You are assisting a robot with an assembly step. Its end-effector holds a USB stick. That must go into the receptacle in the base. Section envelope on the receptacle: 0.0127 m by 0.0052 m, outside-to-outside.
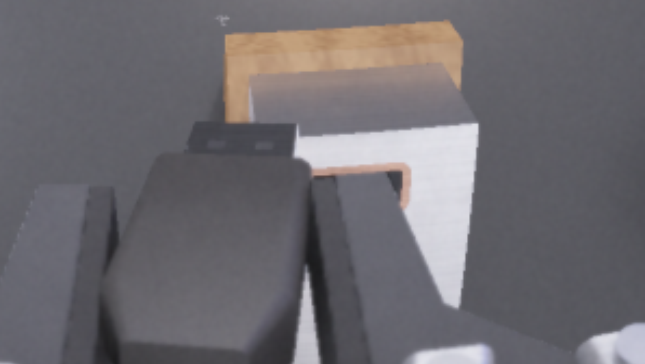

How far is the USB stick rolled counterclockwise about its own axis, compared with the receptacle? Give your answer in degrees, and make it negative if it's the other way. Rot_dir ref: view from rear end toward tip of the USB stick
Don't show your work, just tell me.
0
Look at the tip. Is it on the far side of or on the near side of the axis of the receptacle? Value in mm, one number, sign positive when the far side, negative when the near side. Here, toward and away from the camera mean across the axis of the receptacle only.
-12
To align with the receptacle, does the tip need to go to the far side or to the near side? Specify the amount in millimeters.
12 mm to the far side
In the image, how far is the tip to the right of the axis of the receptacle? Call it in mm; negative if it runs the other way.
-11
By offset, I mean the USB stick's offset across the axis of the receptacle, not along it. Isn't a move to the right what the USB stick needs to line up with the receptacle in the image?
Yes
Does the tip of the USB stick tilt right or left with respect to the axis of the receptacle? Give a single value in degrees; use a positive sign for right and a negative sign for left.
9
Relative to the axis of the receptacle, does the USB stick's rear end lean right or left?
left
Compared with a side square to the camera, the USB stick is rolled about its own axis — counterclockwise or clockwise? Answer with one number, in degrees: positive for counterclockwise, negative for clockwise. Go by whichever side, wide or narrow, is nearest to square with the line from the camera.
13
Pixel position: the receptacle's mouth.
(351, 191)
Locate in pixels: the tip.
(246, 138)
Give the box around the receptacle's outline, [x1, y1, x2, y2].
[298, 169, 403, 212]
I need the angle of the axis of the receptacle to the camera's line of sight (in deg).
32
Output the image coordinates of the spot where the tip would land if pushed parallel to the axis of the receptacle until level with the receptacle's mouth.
(245, 129)
